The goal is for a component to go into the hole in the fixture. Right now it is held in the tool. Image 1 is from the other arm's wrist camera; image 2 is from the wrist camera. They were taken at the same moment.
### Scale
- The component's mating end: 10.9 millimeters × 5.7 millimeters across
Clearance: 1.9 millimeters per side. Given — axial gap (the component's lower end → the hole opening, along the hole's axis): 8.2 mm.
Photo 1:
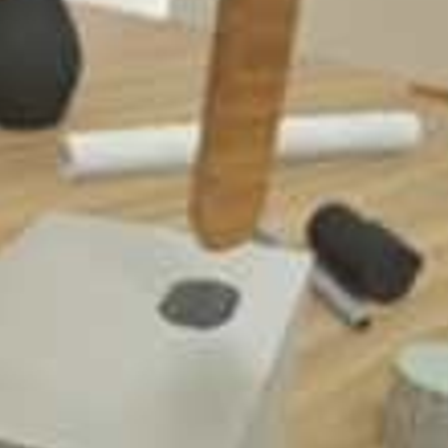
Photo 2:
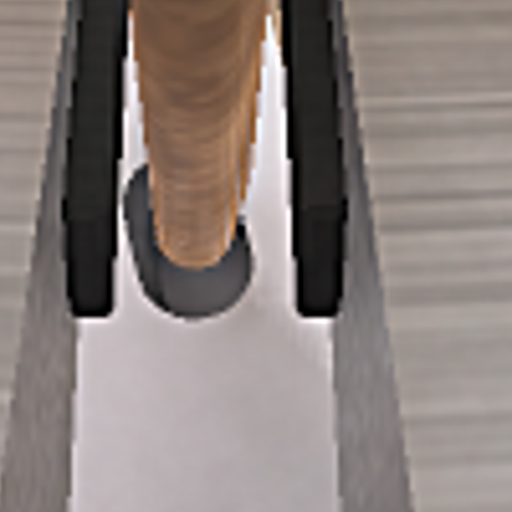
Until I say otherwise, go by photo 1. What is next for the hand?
Swing the component's top 4° left, pivoting on its leading end. Roll it 30° counterclockwise, as seen from its top. Move the component 1.9 mm left. Then slide it straight in.
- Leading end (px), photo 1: (221, 244)
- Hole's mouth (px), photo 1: (200, 302)
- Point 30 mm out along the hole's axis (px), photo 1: (219, 63)
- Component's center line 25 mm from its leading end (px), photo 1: (253, 39)
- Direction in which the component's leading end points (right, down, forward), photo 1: [-0.11, 0.87, 0.47]
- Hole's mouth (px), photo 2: (187, 234)
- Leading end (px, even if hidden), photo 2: (204, 212)
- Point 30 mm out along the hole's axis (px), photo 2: (155, 163)
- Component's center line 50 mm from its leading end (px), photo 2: (203, 30)
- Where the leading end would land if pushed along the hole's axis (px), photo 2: (210, 229)
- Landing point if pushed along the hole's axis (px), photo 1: (215, 305)
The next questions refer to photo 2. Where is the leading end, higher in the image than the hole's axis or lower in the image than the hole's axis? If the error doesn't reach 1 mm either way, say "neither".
neither
